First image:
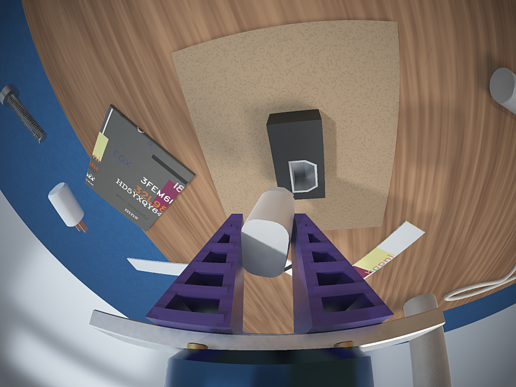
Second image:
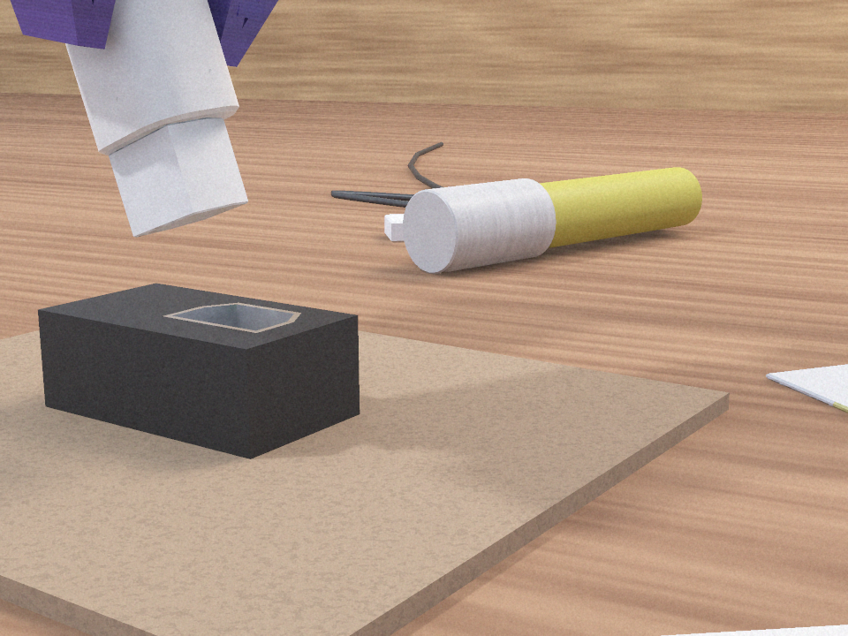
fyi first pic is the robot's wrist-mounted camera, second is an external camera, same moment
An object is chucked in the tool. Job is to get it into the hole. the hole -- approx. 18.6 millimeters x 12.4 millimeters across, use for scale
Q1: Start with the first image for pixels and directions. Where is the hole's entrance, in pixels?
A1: (303,176)

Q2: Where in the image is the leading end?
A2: (280,204)

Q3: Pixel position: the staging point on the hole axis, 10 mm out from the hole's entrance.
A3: (304,187)

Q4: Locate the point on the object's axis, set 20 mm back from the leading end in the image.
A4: (273,222)

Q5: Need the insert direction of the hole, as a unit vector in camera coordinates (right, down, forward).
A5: [0.15, -0.62, 0.77]

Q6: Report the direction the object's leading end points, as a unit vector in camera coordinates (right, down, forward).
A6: [0.23, -0.34, 0.91]

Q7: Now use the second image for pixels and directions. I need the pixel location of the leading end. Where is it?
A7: (195,218)

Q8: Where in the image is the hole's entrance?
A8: (239,316)

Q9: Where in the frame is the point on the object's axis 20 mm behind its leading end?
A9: (156,91)

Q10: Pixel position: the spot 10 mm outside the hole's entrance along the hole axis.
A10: (237,256)

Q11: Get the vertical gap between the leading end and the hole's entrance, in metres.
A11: 0.0179

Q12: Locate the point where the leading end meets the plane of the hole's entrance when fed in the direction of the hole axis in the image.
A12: (200,333)

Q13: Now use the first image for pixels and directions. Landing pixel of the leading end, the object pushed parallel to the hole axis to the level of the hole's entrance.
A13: (282,183)

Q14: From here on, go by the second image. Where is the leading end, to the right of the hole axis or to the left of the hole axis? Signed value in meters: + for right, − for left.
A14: -0.0062

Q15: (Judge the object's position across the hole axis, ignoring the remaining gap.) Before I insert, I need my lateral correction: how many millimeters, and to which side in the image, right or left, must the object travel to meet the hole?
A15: 6.2 mm, right

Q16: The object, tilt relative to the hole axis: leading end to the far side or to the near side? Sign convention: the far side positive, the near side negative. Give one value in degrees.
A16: -11.9

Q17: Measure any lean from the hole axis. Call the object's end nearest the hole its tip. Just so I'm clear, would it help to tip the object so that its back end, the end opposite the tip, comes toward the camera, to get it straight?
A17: Yes

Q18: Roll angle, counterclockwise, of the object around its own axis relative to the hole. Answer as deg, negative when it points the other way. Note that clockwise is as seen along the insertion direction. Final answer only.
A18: -10.5

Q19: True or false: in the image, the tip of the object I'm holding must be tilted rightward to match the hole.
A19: False

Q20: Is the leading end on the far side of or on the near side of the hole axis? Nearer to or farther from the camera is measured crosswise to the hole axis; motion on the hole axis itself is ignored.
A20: Near side

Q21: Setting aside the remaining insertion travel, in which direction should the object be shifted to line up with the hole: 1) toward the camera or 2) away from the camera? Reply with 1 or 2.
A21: 2

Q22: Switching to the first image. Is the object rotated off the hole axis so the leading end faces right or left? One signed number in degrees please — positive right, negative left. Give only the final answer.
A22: +4.2

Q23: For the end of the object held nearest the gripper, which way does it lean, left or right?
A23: left

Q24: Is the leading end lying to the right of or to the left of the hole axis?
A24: Left

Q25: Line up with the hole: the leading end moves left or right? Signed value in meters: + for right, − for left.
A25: +0.0115
